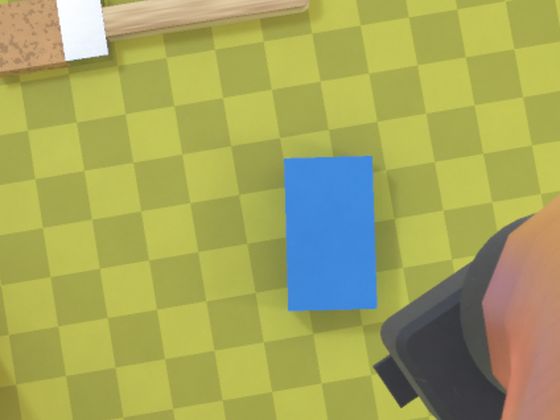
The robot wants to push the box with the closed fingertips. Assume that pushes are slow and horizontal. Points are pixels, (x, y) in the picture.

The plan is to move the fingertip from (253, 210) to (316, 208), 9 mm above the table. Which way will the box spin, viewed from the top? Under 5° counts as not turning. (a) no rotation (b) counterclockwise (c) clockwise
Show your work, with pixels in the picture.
In the picture, it goes mostly right.
The center of mass is at (329, 234).
The push's line passes above the center of mass.
Pushing right, above the center of mass, turns it clockwise.
Answer: c
